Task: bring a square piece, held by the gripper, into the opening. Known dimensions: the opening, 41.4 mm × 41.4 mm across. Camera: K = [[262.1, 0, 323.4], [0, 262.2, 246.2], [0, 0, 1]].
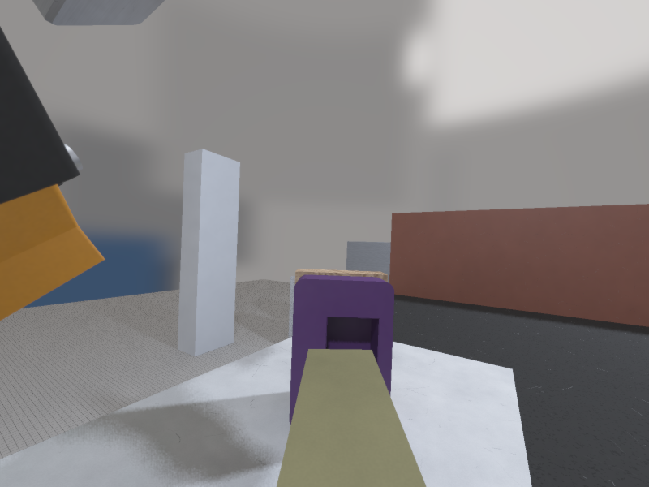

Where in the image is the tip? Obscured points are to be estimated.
(339,380)
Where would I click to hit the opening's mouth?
(352,344)
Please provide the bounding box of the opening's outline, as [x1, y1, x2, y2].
[325, 317, 379, 370]
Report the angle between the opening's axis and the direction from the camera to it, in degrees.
21°
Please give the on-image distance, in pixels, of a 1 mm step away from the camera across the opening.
1.2
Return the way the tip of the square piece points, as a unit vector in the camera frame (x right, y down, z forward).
[0.03, 0.01, 1.00]
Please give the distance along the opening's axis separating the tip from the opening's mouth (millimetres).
44 mm
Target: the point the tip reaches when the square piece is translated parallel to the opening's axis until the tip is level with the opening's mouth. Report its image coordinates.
(335,351)
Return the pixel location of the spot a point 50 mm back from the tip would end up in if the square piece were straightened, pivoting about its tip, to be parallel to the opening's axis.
(347,438)
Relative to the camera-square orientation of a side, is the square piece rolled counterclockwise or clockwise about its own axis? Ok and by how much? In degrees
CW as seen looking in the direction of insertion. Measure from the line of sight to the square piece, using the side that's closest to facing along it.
Clockwise, 4°
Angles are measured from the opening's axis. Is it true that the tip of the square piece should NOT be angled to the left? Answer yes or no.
no
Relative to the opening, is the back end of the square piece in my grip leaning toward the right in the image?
No
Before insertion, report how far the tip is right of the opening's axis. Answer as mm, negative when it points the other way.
-14
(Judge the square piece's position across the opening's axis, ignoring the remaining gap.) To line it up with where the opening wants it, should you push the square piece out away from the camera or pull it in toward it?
Pull in
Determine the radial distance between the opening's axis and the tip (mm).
14 mm
